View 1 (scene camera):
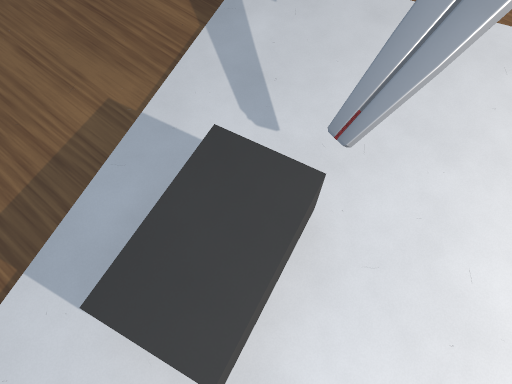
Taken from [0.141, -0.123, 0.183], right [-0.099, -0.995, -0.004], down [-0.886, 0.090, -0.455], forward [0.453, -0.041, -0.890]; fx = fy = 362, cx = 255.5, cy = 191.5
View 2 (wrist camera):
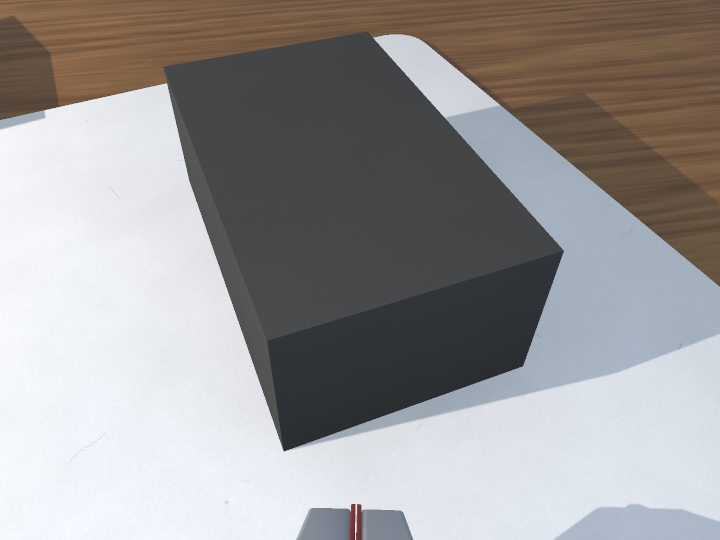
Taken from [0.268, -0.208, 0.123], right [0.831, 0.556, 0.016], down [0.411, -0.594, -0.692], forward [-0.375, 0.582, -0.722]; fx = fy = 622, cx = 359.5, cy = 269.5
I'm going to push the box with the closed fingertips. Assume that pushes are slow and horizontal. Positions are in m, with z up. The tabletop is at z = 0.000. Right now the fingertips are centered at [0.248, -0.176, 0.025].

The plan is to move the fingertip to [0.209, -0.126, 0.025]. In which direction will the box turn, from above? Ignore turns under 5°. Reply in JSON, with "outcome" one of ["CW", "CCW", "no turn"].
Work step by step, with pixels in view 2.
The push goes from [355, 529] to [335, 245].
In view 2, it goes mostly up.
The center of mass is at [332, 207]. Projected to the push's height, it's at [332, 189].
The push's line passes through the center of mass.
Pushing up, through the center of mass, slides it with almost no turn.
Answer: {"outcome": "no turn"}
